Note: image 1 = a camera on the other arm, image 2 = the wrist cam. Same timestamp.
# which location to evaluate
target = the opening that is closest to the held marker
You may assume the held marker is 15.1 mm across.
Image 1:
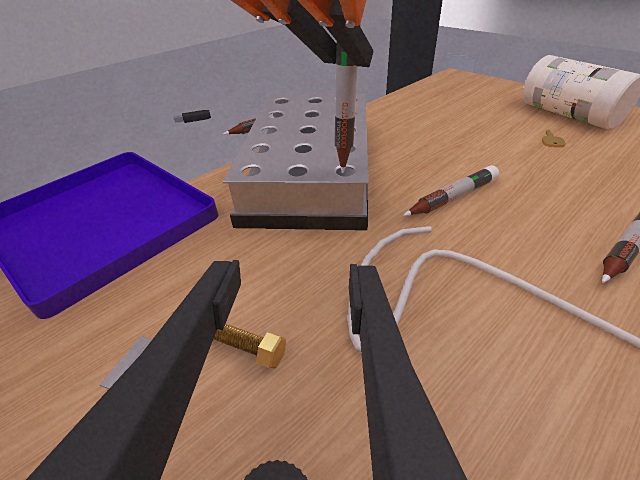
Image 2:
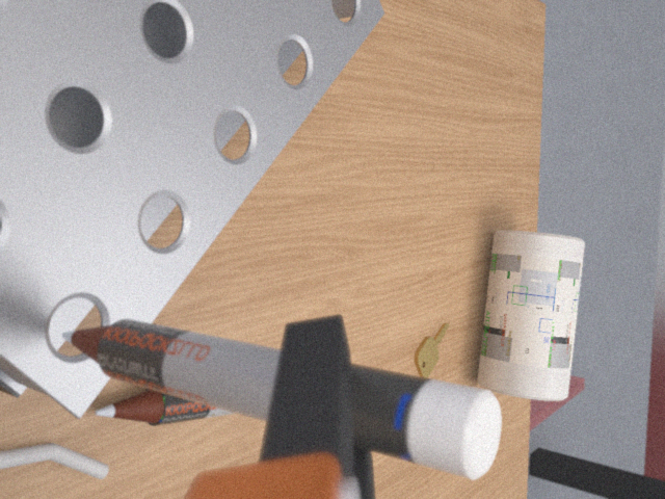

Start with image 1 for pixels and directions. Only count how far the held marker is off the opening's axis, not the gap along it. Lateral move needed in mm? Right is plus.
2.3 mm
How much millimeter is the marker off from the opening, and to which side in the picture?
2.3 mm to the left
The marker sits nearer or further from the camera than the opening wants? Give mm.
Nearer, 4.0 mm.
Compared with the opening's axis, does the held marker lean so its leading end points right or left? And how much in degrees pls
2 degrees left
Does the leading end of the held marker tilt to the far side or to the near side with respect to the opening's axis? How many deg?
3 degrees to the near side
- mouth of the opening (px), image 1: [345, 170]
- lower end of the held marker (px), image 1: [342, 172]
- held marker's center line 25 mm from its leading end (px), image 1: [343, 144]
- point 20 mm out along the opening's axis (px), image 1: [345, 148]
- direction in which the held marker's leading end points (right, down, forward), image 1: [0.00, 0.78, 0.62]
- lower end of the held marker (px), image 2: [64, 334]
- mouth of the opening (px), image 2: [78, 327]
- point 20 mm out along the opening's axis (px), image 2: [122, 339]
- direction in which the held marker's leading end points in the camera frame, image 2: [-0.82, -0.07, 0.56]
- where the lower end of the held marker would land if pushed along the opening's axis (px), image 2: [63, 334]
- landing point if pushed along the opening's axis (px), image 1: [342, 172]
